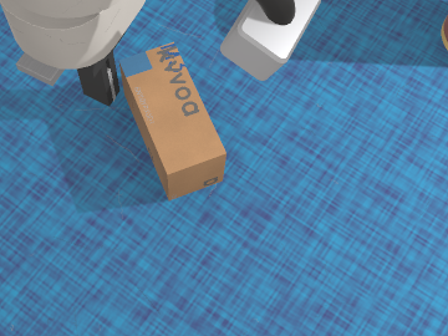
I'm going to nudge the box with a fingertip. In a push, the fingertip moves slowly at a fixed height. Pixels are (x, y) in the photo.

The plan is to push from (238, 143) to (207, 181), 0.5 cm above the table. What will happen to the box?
It slides, and turns clockwise by about 25° (seen from above).
